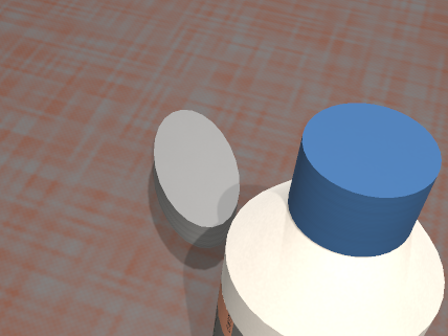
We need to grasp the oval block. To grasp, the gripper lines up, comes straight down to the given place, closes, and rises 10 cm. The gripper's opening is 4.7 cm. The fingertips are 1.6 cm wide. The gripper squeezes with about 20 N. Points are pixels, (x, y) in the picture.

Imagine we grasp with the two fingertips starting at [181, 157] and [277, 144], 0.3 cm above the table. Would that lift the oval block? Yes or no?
No
